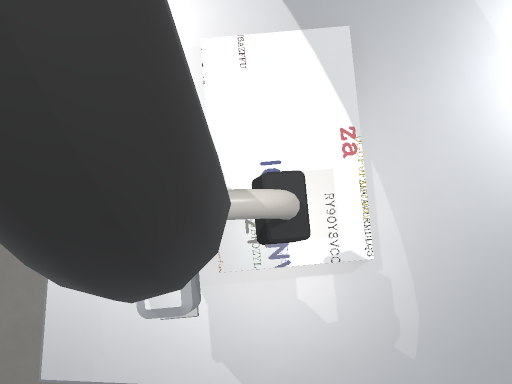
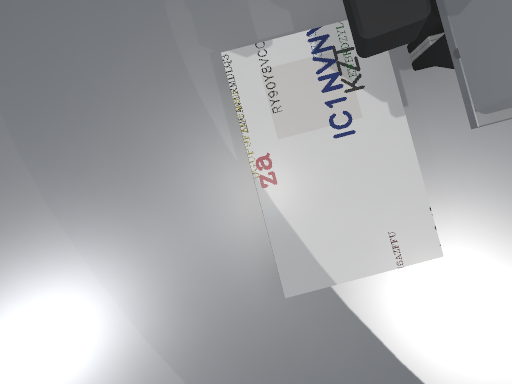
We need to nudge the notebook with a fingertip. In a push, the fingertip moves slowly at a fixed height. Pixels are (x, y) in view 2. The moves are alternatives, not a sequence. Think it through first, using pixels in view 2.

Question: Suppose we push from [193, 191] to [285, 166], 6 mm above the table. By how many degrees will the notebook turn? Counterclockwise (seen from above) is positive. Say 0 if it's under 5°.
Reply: Center of mass: [329, 155]
The line of the push goes through the center of mass.
That leaves almost no lever to turn it.
Answer: 0

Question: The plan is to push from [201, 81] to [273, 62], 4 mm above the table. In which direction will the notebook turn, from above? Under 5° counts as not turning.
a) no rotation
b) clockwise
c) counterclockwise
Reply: Center of mass: [329, 155]
Looking along the push, its line passes 65 mm left of the center of mass.
Pushing on the left turns it clockwise.
Answer: b
